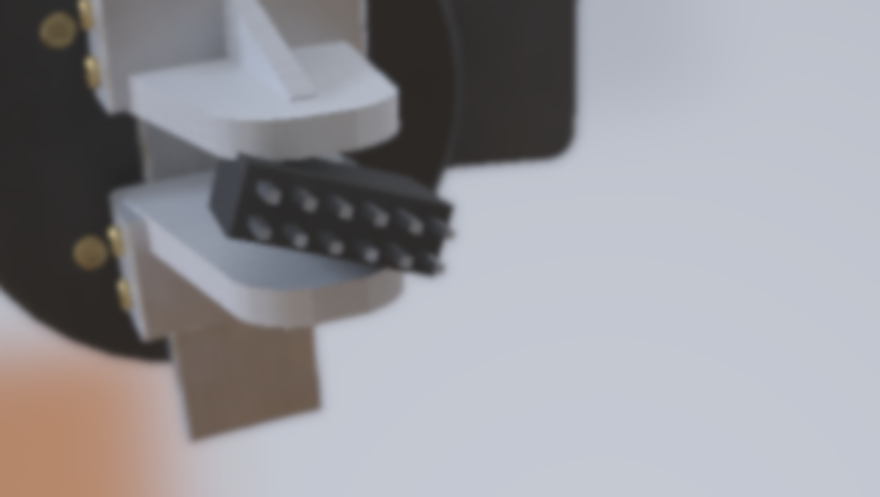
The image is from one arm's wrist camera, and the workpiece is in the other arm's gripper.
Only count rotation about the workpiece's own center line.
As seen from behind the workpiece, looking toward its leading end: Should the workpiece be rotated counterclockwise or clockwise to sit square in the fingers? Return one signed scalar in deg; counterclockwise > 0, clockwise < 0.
-21
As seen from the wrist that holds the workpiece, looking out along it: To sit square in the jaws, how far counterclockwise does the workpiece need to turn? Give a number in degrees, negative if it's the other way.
-21
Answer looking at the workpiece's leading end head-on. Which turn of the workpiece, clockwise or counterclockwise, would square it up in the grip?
Counterclockwise
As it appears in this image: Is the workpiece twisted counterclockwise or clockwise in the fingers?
Clockwise
